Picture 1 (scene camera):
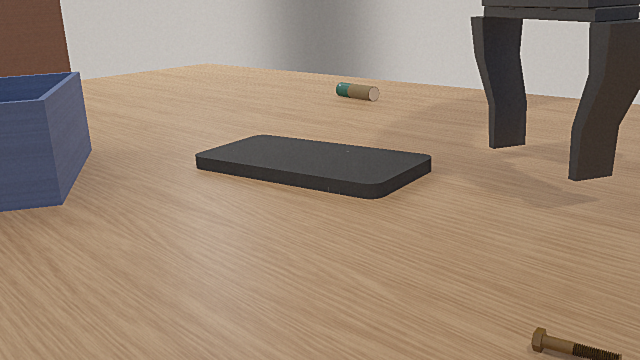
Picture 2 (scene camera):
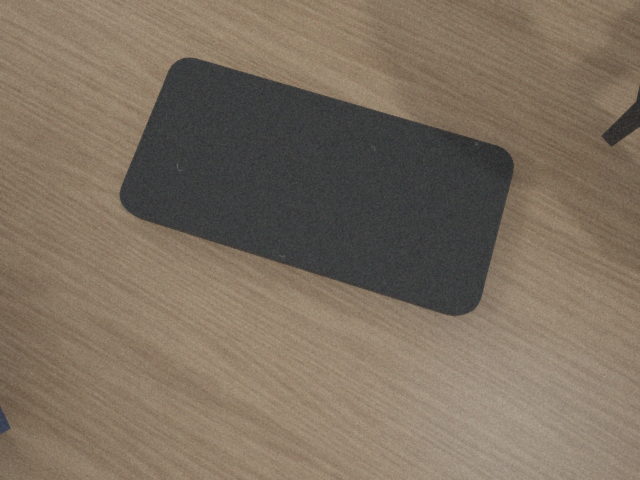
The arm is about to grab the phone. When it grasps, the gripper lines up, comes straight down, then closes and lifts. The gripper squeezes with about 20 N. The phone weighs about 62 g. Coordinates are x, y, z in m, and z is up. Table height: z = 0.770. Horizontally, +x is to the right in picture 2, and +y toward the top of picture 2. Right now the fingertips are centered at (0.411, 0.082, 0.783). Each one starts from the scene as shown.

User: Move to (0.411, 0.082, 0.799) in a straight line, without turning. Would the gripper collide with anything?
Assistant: No

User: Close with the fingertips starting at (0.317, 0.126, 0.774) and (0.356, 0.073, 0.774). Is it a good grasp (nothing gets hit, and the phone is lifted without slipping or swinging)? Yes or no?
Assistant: No
